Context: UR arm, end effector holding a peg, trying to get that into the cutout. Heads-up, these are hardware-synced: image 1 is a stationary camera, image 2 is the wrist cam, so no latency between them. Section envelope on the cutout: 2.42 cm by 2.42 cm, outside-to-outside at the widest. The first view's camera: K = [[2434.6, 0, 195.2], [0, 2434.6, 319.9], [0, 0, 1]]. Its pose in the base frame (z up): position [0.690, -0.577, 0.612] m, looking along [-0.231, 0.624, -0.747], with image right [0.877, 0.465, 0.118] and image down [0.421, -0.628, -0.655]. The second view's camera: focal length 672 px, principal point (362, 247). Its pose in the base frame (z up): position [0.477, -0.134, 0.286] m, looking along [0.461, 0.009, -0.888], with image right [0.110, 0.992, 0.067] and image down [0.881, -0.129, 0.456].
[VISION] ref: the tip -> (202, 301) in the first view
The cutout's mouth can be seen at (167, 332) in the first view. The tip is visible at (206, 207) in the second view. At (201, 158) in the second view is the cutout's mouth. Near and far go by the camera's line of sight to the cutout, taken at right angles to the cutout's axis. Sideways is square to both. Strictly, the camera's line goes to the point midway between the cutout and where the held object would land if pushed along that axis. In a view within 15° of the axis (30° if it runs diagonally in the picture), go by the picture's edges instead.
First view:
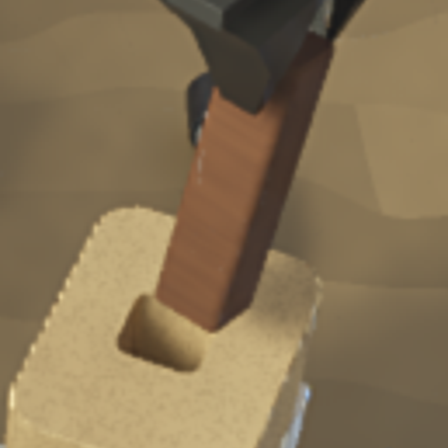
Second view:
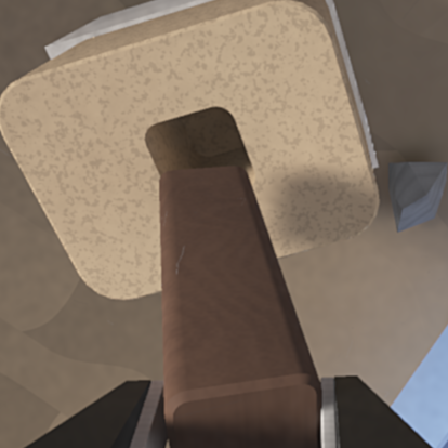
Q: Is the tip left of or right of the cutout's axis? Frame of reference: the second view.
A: Right
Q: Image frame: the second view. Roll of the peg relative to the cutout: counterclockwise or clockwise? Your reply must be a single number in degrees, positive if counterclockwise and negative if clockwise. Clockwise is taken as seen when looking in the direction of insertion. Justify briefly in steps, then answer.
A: Across its tip, its midline runs from (166, 210) to (245, 203)
Matched to the cutout, that would run from (169, 220) to (243, 193)
So it's rolled about 17° clockwise
Answer: -17
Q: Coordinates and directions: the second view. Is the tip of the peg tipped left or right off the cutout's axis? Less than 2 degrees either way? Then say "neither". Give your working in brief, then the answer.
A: Tip at (206, 207)
50 mm back along its center line: (225, 314)
If it were straight, that would be at (168, 318)
The difference has a component of 52.1 px right
At about 5.58 px/mm, that's 52.1 / 5.58 = 9.3 mm
Its back end leans asin(9.3 / 50) = 11° that way, so its tip points left
Answer: Left
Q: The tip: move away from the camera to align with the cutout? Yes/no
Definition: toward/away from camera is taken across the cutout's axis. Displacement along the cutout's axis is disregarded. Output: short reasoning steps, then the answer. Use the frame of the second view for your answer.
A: The second view: tip at (206, 207), cutout at (201, 158)
The first view: tip at (202, 301), cutout at (167, 332)
Let g be the gap along the axis, d the offset away from the second view's camera, and s the offset to the right in the second view
s ≈ 5.6 mm
In the second view it looks 10.4 mm out along the axis: 0.37 g + 0.93 d - 0.04 s = 10.4
In the first view it looks 9.6 mm out along the axis: 0.66 g - 0.6 d + 0.46 s = 9.6
Solving: g = 15.4 mm, d = 5.3 mm
Answer: No
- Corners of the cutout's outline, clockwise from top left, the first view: (140, 288), (223, 316), (195, 378), (110, 349)
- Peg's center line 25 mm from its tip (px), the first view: (224, 228)
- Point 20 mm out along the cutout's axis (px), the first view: (175, 283)
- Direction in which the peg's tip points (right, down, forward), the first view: [-0.23, 0.75, 0.61]
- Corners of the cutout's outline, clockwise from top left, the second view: (138, 128), (228, 101), (260, 186), (175, 211)
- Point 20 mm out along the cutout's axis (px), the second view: (188, 187)
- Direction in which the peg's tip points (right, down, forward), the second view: [-0.27, -0.45, 0.85]
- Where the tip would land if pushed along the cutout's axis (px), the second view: (214, 183)
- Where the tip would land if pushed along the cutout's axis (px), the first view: (195, 339)
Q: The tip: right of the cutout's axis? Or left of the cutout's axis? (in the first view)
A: Right
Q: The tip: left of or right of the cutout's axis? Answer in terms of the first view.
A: Right
